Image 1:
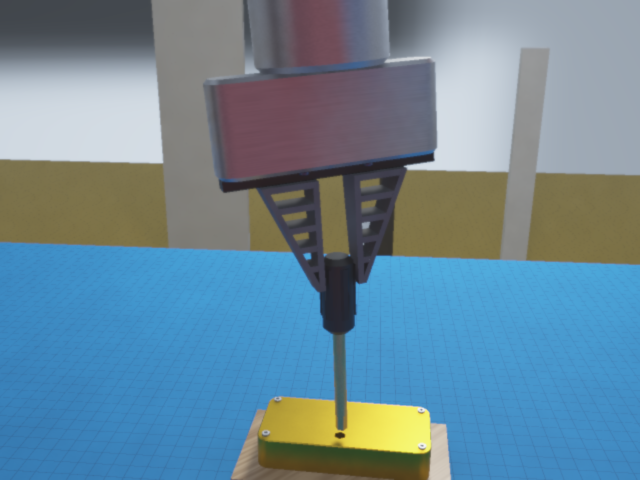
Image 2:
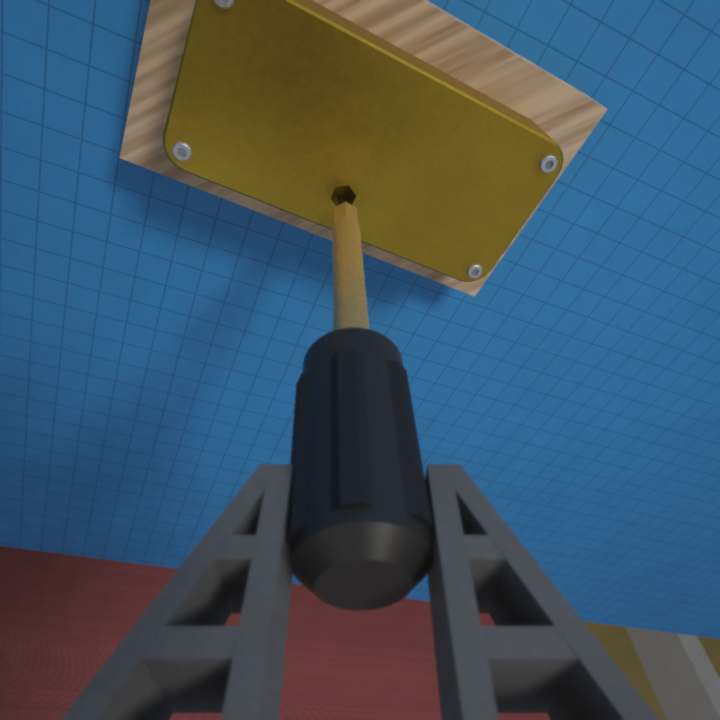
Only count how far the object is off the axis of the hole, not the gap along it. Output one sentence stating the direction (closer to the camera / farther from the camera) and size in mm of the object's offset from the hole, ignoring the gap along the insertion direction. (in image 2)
The object is 1.9 mm farther from the camera.

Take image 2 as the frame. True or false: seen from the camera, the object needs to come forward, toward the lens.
True

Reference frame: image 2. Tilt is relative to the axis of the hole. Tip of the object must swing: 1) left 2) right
1

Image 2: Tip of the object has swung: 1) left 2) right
2

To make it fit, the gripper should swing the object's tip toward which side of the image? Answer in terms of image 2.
Left
